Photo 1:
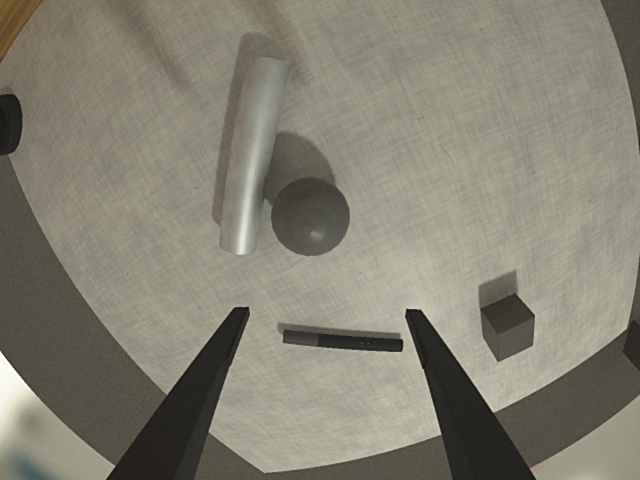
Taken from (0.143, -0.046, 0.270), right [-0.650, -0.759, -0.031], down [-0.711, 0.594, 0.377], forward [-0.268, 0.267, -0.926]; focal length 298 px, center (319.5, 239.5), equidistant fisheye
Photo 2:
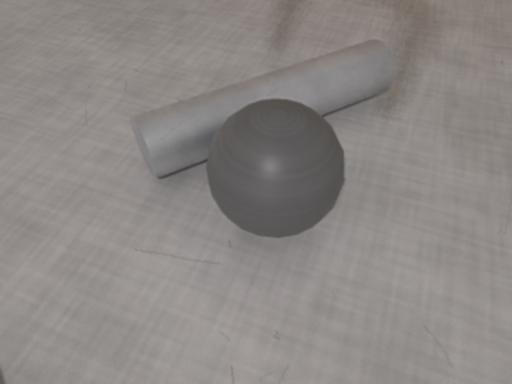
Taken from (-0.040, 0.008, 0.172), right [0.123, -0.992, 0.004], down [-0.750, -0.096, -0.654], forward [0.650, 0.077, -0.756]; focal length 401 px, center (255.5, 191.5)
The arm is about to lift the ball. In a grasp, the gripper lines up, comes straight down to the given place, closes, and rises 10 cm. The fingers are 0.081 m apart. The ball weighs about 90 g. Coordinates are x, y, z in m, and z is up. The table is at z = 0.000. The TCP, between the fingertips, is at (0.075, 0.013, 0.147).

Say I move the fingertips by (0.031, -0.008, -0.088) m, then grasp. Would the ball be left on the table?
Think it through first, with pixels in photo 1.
Open fingertips: (256, 209) and (364, 209)
Their height above the table: 0.059 m
Way in: clear.
The fingers overlap it by 0.004 m from their tips.
They meet a corner or a slope.
That's too steep for friction to hold.
Answer: Yes

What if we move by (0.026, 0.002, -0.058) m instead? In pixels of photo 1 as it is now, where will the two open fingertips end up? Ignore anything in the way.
(241, 236) and (362, 237)

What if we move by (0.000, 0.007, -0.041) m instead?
(257, 279) and (382, 281)
